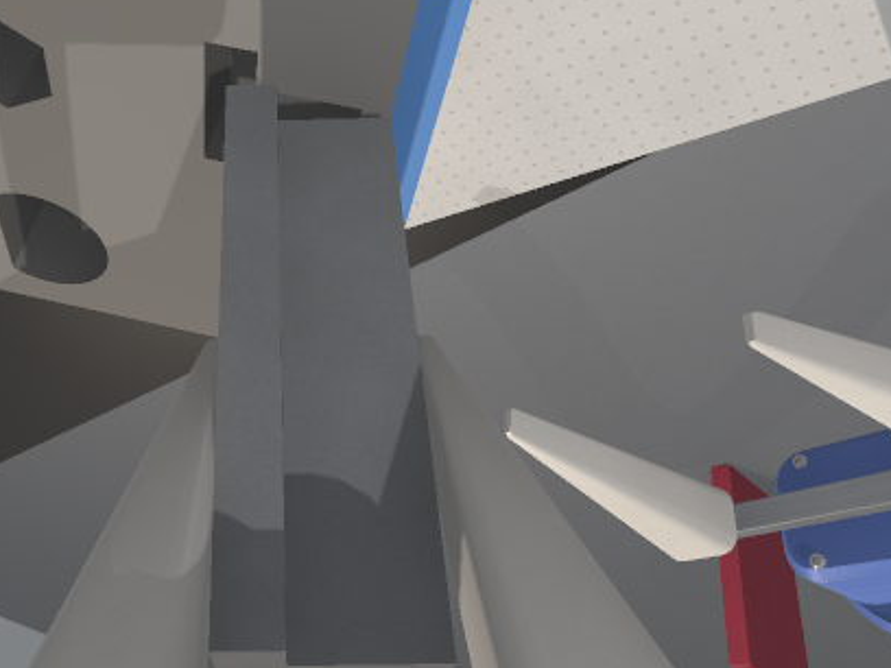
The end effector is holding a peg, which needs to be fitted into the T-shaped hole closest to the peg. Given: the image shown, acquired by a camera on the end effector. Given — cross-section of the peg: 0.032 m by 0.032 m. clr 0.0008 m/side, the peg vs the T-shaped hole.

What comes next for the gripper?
Tilt the peg's back end 13 deg left, pivoting on its leading end. Roll it 5 deg clockwise, as seen from its back end. Move the peg 7.3 mm left and 4.4 mm to the far side. Then slide it straight in.
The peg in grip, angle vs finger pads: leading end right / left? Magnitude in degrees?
0 deg
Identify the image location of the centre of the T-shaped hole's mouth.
x=280, y=119
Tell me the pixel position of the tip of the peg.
x=309, y=142
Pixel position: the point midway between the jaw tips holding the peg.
x=319, y=355
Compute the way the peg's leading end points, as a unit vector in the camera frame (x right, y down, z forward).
[-0.01, -0.82, 0.57]
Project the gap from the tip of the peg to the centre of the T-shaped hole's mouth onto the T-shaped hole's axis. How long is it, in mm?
8.4 mm
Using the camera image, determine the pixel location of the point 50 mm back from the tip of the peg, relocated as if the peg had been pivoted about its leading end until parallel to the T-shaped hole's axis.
x=254, y=345
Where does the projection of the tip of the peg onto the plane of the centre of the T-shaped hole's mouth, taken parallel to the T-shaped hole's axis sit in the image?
x=317, y=114
